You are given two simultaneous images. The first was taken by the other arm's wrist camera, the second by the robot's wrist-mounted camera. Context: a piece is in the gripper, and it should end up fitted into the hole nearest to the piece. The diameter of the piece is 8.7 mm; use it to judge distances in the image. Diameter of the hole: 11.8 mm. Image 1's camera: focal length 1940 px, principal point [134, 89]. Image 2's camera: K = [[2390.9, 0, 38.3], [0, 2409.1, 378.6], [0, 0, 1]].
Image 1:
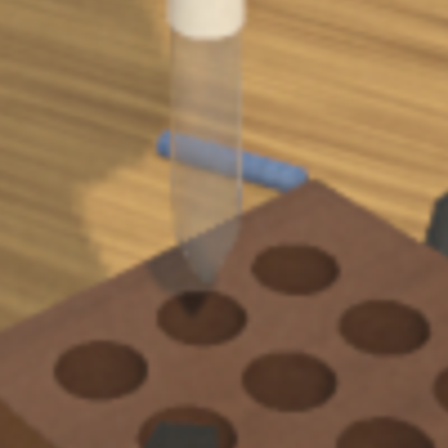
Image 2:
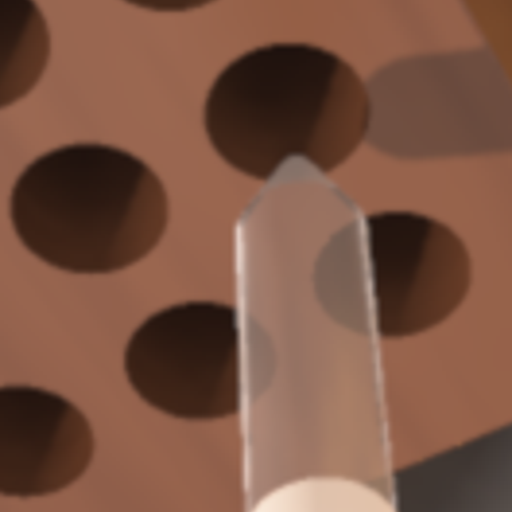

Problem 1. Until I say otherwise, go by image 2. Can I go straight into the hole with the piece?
Yes. It's lined up and straight, so guide it straight in.
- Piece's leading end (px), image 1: [206, 277]
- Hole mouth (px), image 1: [201, 317]
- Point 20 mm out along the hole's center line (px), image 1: [202, 188]
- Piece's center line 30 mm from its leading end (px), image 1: [206, 72]
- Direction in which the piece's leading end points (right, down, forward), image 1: [0.02, 0.86, 0.51]
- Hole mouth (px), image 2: [286, 114]
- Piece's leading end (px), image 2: [296, 169]
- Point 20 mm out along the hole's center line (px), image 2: [295, 285]
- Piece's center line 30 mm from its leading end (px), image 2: [316, 454]
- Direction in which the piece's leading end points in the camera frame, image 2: [0.04, -0.63, 0.77]
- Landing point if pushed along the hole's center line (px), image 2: [293, 121]
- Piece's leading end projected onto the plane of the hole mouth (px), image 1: [205, 314]
